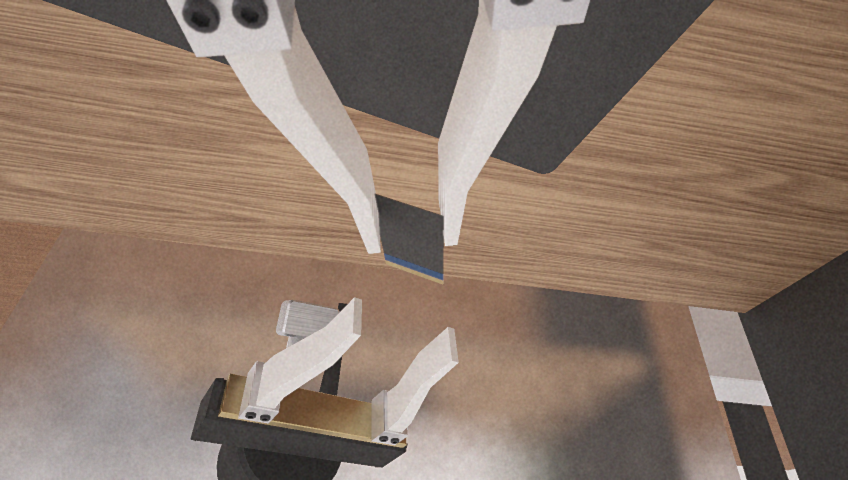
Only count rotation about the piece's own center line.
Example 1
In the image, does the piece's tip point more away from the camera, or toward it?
away

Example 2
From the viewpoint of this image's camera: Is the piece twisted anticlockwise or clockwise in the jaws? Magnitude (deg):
clockwise, 28°

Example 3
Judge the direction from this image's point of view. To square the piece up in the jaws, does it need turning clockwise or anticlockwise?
anticlockwise
